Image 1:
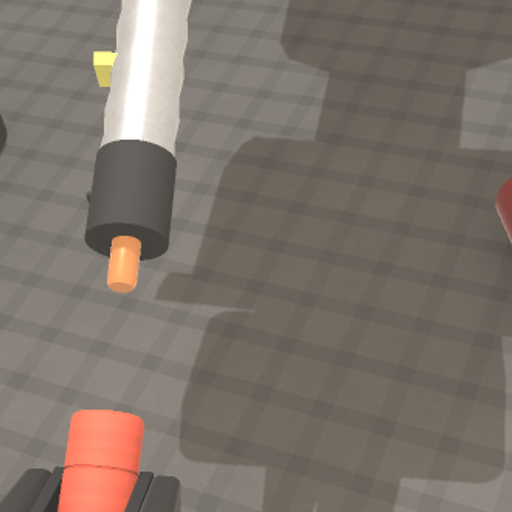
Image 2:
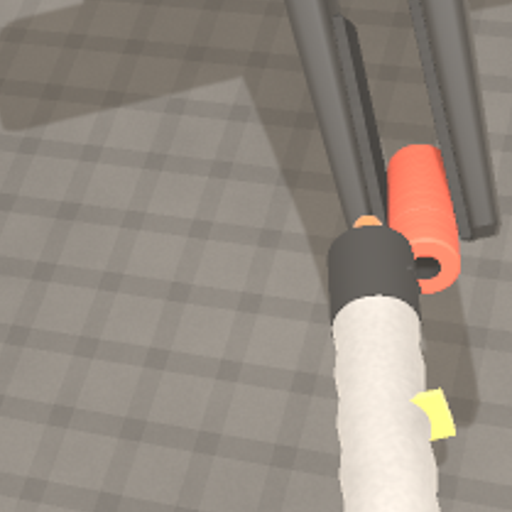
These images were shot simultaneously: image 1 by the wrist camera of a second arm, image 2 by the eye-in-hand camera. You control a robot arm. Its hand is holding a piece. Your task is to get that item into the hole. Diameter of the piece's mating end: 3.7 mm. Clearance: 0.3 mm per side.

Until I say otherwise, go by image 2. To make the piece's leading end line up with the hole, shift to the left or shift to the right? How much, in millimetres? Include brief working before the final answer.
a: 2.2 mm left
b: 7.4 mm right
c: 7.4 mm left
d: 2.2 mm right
Tip at (367, 224), hole at (425, 267)
Gap along the axis ≈ 12.3 mm
Pushed straight in, it lands at (367, 168)
Its miss has a component of 54.5 px to the left
Scale that way ≈ 7.39 px/mm
Offset = 54.5 / 7.39 = 7.4 mm
So: b

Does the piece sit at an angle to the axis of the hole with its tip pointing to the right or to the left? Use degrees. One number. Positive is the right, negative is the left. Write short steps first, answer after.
Tip at (367, 224)
30 mm back along its center line: (382, 404)
If it were straight, that would be at (368, 390)
The difference has a component of 12.9 px to the right
At about 9.23 px/mm, that's 12.9 / 9.23 = 1.4 mm
Its rear end leans asin(1.4 / 30) = 3° that way, so its tip points to the left
So: -3

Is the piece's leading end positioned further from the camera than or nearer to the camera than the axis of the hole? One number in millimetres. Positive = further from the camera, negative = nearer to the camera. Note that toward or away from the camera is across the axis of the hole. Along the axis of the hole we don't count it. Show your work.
Image 2: tip at (367, 224), hole at (425, 267)
Image 1: tip at (121, 287), hole at (108, 417)
Let g be the gap along the axis, d the offset away from image 2's camera, and s the offset to the right in image 2
s ≈ -7.4 mm
In image 2 it looks -5.8 mm out along the axis: 0.62 g + 0.78 d + 0.02 s = -5.8
In image 1 it looks 15.7 mm out along the axis: 0.98 g - 0.18 d - 0.08 s = 15.7
Solving: g = 12.3 mm, d = -17.0 mm
So: -17.0

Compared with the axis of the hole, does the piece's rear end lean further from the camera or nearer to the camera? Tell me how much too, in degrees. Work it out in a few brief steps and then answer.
Tip at (367, 224)
30 mm back along its center line: (382, 404)
If it were straight, that would be at (368, 390)
The difference has a component of 15.2 px further from the camera
At about 6.86 px/mm, that's 15.2 / 6.86 = 2.2 mm
Its rear end leans asin(2.2 / 30) = 4° that way, so its tip points nearer to the camera
So: 4 degrees further
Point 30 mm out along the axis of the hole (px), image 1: (135, 214)
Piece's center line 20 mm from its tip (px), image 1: (138, 150)
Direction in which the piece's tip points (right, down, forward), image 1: [-0.04, 0.88, -0.47]
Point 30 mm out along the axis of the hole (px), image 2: (434, 422)
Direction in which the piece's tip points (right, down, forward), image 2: [-0.01, -0.59, 0.81]
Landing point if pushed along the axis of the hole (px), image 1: (108, 385)

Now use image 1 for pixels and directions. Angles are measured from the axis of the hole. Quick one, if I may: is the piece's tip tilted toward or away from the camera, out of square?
Toward
